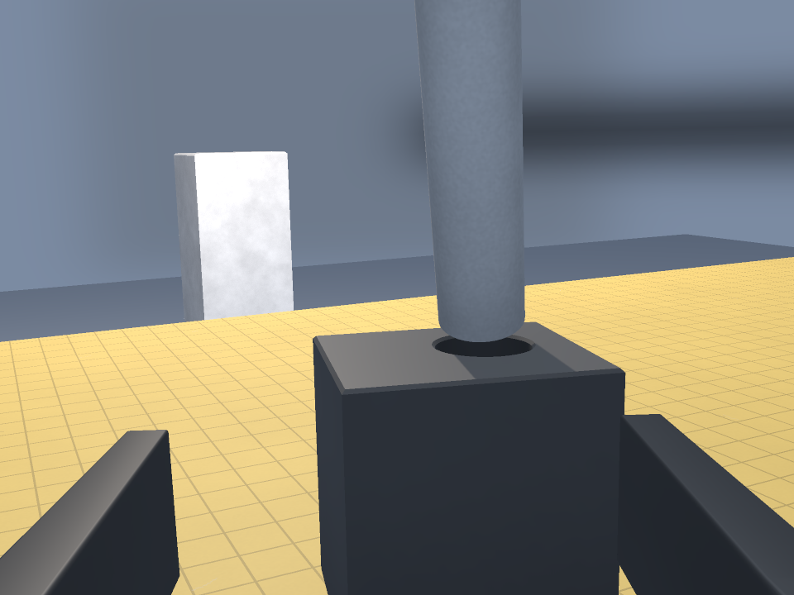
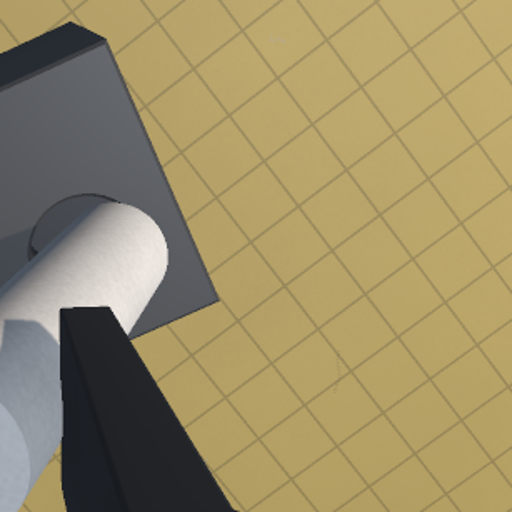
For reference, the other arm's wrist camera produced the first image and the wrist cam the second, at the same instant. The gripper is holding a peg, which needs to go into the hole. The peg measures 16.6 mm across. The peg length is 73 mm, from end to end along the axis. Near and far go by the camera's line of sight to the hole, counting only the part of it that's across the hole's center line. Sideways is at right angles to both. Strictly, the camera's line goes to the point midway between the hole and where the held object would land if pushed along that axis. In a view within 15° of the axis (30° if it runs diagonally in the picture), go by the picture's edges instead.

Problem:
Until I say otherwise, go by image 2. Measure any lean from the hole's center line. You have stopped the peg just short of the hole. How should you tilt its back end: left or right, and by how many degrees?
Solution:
Right, 19°
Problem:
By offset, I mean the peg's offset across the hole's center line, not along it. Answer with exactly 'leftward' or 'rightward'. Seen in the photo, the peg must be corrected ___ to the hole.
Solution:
leftward
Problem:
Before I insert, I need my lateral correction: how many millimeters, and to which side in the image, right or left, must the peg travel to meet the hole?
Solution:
4.0 mm, left
